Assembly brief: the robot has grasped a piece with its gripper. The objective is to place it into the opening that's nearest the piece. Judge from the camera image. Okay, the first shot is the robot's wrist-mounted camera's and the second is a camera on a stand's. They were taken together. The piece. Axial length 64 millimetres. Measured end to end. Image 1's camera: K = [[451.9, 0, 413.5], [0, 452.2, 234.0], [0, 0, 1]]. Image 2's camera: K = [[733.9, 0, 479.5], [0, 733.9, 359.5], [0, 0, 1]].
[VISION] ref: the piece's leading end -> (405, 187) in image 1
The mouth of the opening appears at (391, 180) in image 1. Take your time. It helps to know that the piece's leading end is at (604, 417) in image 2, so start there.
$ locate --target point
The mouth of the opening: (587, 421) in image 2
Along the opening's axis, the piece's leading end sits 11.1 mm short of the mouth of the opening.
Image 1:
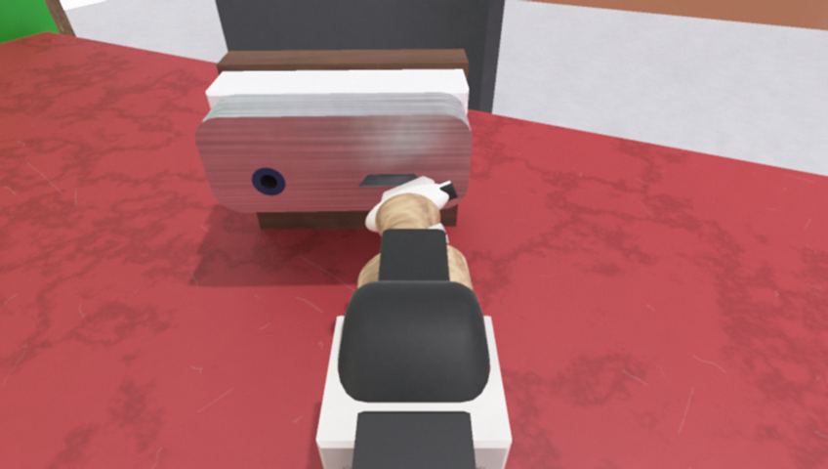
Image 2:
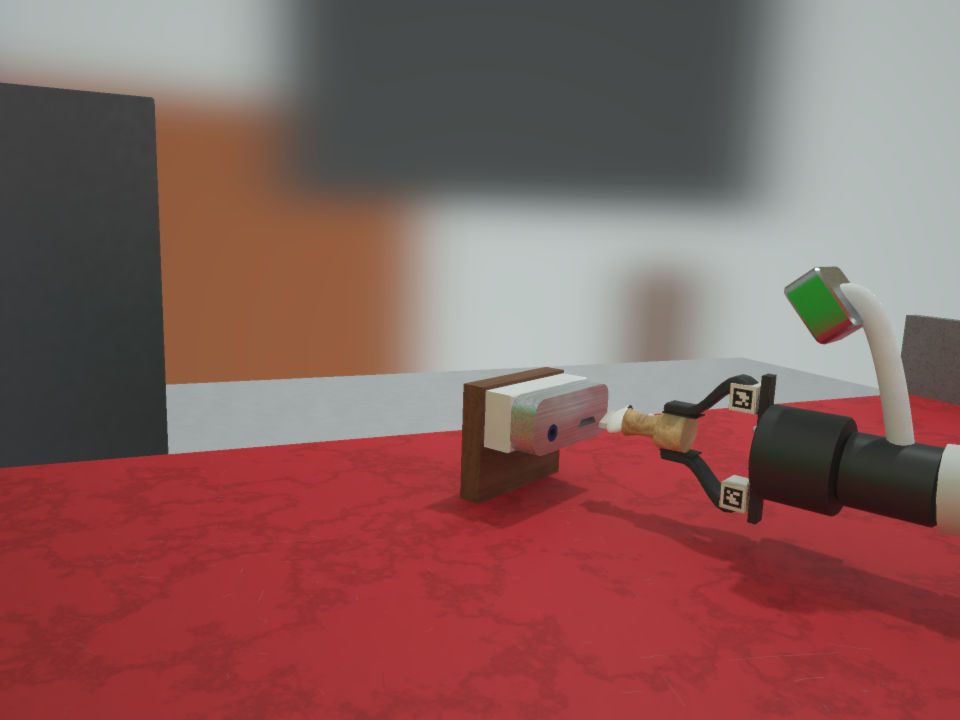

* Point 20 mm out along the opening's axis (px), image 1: (390, 212)
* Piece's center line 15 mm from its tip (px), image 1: (407, 212)
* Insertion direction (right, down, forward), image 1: [-0.03, -0.63, 0.78]
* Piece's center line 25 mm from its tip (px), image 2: (636, 423)
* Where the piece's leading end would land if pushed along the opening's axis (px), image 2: (591, 415)
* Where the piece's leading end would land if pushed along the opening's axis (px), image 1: (404, 170)

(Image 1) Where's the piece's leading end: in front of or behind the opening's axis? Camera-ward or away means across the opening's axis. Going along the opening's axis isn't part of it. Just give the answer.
In front

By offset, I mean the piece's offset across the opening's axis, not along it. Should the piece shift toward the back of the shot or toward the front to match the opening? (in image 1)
Toward the back

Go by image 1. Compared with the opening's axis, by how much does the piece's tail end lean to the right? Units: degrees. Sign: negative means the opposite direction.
2

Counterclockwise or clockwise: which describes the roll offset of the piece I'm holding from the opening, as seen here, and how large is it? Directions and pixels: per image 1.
Counterclockwise, 24°.

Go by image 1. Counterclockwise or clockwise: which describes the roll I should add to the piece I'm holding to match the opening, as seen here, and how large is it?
Clockwise, 24°.

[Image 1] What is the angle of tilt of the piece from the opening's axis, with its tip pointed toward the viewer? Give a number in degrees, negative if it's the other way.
-1

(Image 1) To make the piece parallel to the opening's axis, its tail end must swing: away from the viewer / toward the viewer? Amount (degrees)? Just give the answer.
1° away

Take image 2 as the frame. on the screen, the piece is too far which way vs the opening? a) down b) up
b

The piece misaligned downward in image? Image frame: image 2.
No
